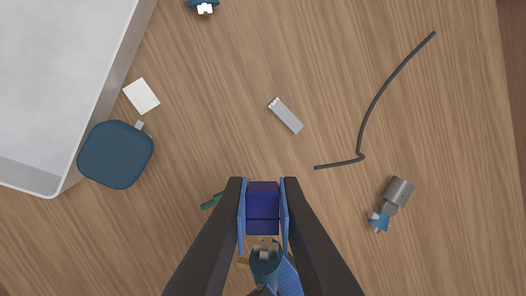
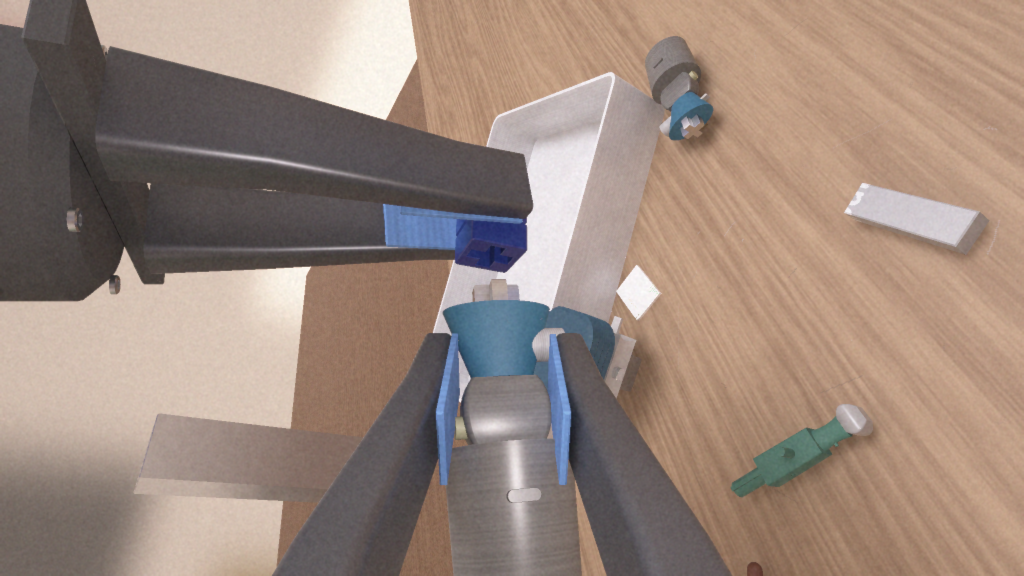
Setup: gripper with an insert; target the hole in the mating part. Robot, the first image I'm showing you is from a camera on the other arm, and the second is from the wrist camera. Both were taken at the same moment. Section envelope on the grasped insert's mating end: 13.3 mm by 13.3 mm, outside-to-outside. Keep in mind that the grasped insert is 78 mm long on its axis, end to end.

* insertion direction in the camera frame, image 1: [0.00, -0.98, -0.21]
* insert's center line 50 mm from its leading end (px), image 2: (509, 462)
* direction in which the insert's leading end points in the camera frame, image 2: [-0.09, -0.92, 0.38]
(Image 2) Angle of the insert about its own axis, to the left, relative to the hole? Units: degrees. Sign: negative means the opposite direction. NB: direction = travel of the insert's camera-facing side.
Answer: 12
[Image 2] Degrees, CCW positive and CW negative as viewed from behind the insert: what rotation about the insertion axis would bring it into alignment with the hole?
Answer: -12°
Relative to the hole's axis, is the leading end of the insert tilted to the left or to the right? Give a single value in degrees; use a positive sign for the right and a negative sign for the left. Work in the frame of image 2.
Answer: -5
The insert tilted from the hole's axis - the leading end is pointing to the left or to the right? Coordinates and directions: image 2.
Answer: left
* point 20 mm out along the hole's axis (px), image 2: (489, 317)
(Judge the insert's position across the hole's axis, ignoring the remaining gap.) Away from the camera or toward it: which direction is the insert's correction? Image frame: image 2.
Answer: Away from the camera.
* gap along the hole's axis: 10.8 mm
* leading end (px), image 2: (495, 287)
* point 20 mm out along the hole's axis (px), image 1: (263, 259)
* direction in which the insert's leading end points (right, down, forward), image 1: [0.00, -0.95, -0.30]
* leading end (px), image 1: (266, 243)
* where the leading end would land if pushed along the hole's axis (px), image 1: (266, 226)
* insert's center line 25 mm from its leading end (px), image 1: (266, 279)
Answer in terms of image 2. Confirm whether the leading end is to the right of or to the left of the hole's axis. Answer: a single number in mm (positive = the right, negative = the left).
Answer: 1.5
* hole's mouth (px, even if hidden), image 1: (263, 227)
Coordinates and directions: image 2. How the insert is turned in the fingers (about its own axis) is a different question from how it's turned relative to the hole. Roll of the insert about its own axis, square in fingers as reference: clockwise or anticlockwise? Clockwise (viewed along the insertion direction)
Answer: clockwise
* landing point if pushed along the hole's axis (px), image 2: (495, 255)
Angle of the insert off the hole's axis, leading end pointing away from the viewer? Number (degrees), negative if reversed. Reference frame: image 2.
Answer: -2
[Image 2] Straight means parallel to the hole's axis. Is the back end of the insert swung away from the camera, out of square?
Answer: Yes
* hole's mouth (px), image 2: (490, 257)
